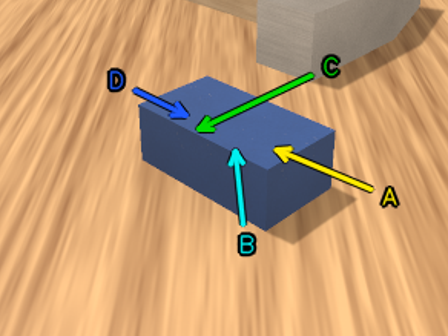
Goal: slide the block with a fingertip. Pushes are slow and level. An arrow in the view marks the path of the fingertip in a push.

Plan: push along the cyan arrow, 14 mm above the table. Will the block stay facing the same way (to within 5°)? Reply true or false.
false
